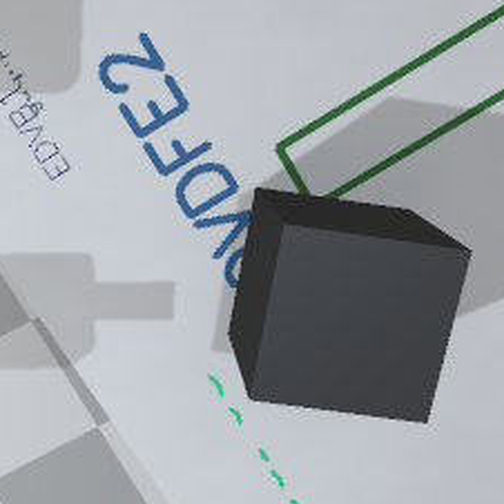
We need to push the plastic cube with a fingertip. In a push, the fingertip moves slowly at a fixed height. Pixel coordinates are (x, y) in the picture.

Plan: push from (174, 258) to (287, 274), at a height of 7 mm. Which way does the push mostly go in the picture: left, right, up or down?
right

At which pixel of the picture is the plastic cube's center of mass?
(335, 297)

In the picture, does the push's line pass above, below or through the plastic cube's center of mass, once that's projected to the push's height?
Through it

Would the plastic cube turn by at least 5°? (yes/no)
no
